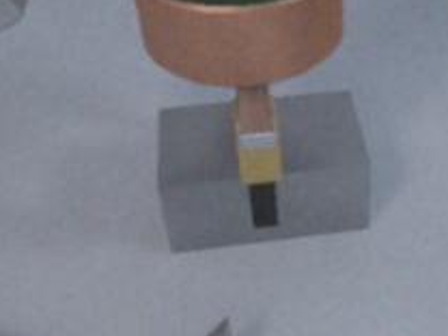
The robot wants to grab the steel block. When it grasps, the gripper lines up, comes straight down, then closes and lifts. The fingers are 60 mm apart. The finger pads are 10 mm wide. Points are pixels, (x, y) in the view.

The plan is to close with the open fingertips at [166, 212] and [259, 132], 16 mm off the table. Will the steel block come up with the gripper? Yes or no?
No
